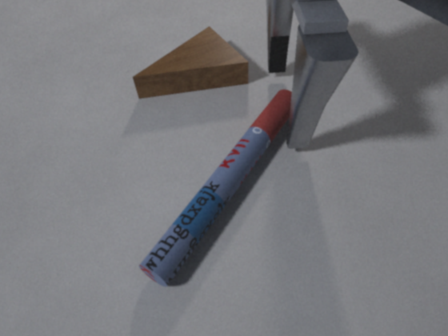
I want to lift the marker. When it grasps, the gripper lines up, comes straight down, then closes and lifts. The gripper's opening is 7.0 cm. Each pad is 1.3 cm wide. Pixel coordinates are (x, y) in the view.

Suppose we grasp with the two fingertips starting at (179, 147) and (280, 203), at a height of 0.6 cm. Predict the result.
It's held firmly, and lifts cleanly.
